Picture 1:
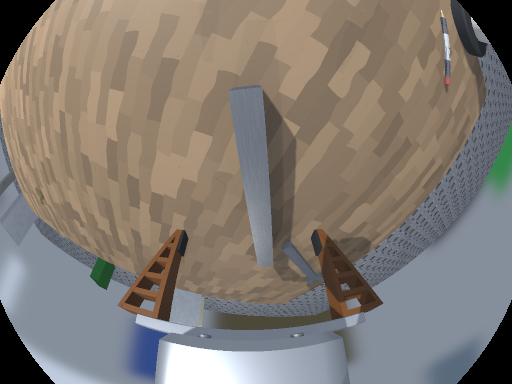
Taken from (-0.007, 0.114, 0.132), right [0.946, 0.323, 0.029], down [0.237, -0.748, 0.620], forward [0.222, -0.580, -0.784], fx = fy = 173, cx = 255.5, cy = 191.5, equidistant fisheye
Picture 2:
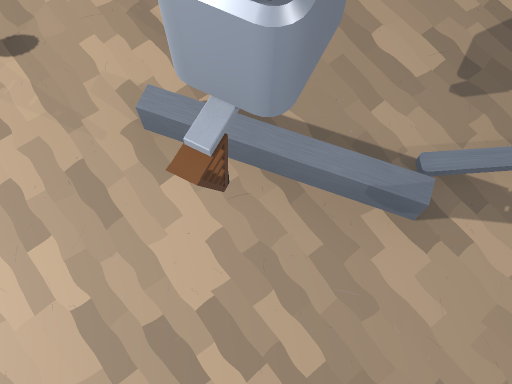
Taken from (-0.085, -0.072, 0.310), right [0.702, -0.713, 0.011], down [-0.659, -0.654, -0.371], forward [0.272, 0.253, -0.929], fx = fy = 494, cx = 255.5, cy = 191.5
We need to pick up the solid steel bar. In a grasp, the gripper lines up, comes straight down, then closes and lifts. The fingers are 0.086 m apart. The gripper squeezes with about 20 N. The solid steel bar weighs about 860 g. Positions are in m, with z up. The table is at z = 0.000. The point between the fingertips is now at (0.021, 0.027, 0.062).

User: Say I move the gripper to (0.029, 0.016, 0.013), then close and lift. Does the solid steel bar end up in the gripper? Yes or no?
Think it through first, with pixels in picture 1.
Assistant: Open fingertips: (207, 200) and (299, 200)
Their height above the table: 0.013 m
Way in: clear.
The fingers overlap it by 0.017 m from their tips.
Width at the pads: 0.019 m
Once gripped, the pads press on it about 5° from head-on.
Weight: about 860 g
Center of mass: (259, 202), 0.001 m horizontally from the middle of where it's gripped
The pads can hold that.
Answer: Yes

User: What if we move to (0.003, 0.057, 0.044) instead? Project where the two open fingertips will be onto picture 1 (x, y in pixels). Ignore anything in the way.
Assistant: (170, 177) and (304, 177)

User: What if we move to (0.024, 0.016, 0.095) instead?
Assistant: (180, 284) and (317, 283)
